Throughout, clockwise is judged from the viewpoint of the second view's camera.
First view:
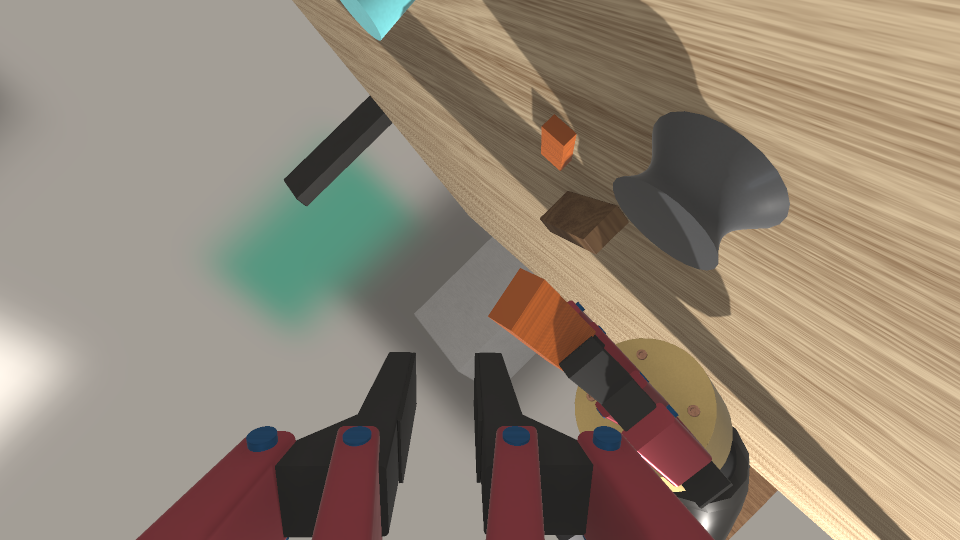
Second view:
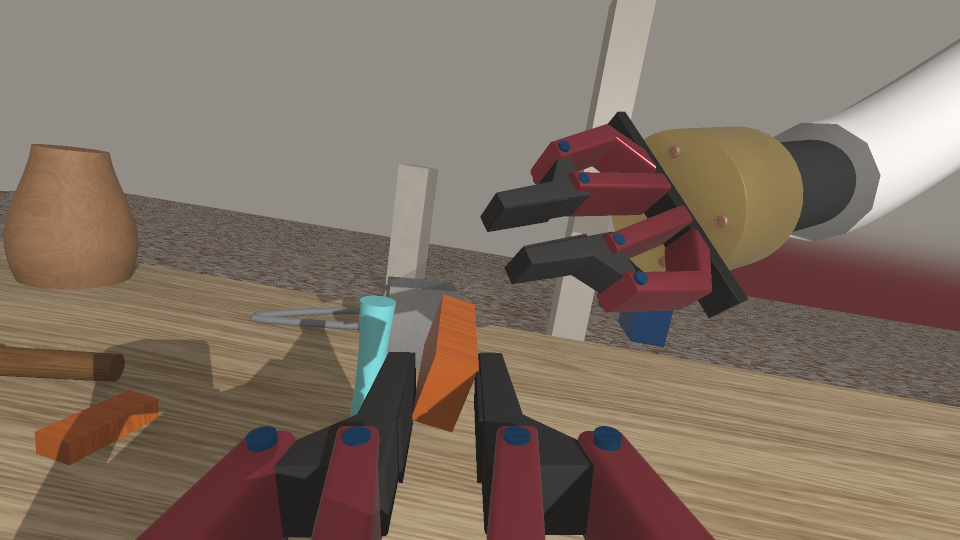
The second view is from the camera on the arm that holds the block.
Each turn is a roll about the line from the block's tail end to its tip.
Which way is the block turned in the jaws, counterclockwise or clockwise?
Clockwise

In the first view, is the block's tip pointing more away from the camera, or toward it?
Toward

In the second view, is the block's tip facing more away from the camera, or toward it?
Away
